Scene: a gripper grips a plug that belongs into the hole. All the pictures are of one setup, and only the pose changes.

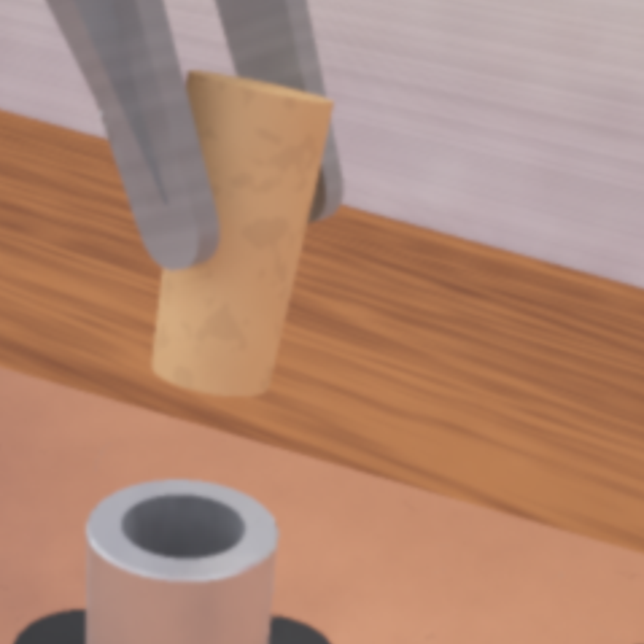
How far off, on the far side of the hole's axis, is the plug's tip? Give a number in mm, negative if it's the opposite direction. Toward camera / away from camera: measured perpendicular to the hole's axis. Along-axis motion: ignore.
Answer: 2.8
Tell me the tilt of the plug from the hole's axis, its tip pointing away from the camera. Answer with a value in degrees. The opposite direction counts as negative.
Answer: -7
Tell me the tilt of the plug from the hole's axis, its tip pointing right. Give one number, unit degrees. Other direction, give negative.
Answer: -6
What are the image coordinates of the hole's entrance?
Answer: (183, 525)
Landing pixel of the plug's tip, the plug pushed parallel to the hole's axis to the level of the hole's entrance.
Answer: (202, 516)

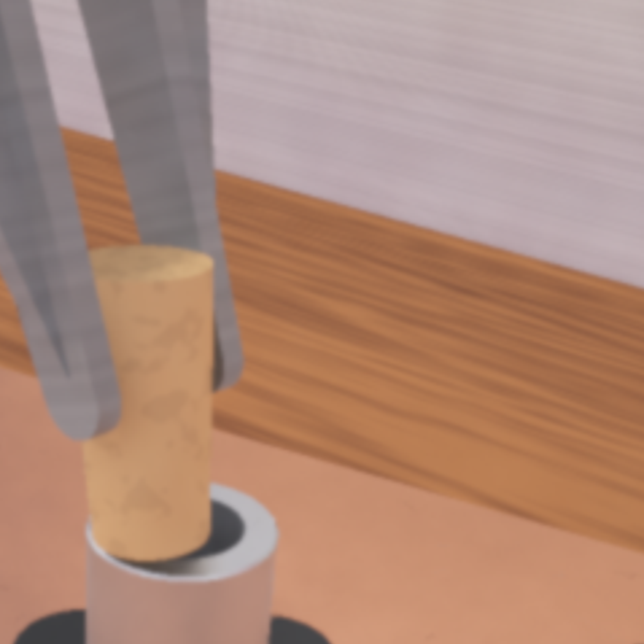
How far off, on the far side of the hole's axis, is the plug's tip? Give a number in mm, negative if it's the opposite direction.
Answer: -4.5
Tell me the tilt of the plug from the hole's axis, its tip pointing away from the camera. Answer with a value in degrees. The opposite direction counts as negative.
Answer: -4
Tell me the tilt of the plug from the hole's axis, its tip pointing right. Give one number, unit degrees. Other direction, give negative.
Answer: 4
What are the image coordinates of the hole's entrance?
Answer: (183, 525)
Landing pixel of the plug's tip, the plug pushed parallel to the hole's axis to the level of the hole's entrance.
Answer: (151, 540)

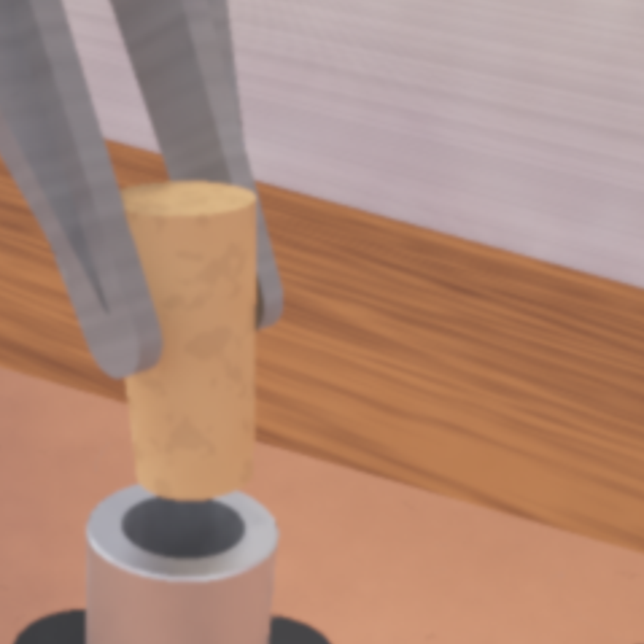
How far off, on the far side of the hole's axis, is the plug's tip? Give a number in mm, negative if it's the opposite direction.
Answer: -1.2
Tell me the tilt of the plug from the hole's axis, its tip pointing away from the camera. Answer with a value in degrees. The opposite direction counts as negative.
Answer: -3
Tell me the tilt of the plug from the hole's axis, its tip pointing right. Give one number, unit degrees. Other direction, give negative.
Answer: 5
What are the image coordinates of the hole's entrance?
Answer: (183, 525)
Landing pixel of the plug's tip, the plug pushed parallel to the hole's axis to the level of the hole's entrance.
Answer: (192, 530)

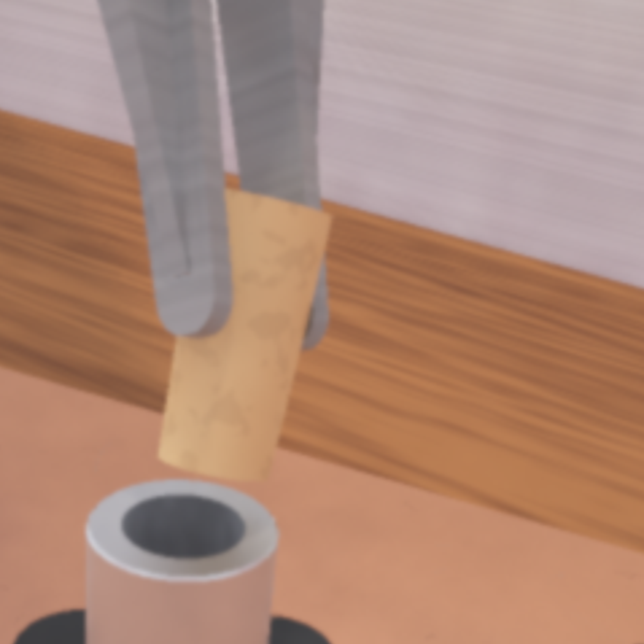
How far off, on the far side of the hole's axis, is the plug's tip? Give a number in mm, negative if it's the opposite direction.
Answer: 4.2
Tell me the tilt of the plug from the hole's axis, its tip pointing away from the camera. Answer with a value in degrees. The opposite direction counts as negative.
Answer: -19
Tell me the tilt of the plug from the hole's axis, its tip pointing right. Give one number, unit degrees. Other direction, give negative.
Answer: -8
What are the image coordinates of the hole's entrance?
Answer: (183, 525)
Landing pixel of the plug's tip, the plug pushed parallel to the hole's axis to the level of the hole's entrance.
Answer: (211, 511)

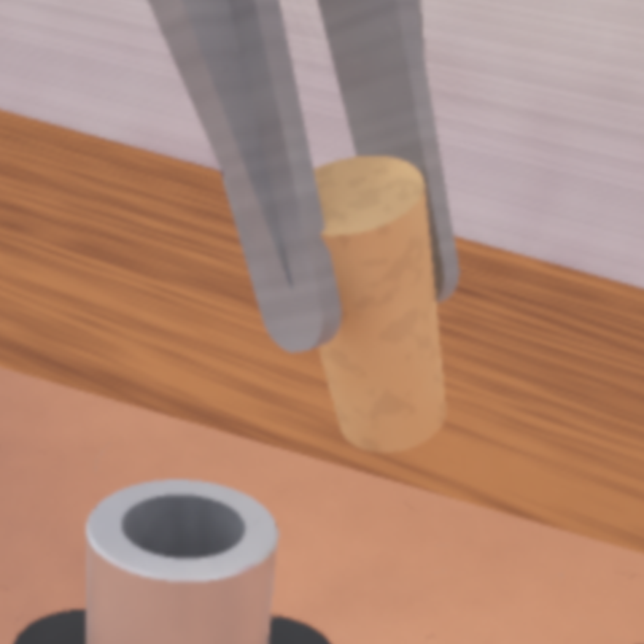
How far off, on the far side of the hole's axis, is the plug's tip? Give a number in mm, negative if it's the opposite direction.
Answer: 15.4
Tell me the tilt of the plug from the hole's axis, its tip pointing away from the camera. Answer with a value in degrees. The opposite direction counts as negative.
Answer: 17
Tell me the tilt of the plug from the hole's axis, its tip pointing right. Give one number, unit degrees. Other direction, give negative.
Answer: 16
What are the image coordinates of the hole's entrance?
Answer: (183, 525)
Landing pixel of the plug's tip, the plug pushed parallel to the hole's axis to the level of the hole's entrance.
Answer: (380, 494)

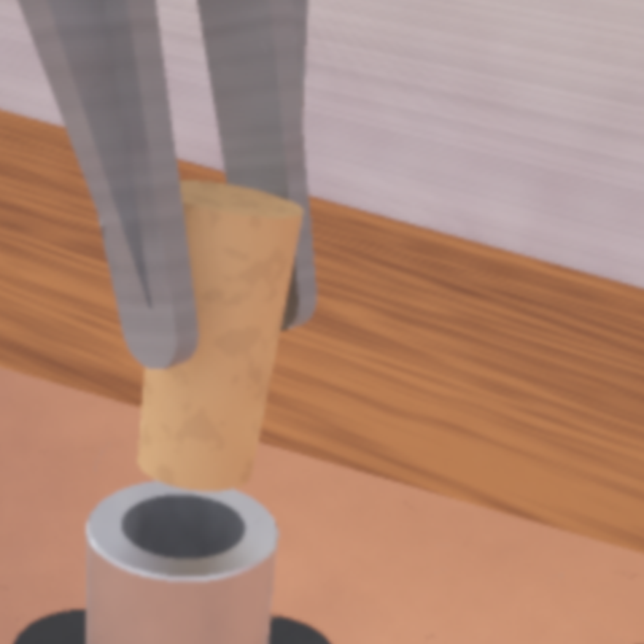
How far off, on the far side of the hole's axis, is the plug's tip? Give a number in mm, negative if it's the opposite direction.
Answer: 2.3
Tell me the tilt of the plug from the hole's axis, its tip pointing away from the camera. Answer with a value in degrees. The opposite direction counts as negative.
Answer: -4
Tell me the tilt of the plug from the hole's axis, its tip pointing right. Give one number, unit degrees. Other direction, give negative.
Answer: -4
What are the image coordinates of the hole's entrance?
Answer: (183, 525)
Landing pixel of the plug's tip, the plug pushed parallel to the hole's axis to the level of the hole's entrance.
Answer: (192, 517)
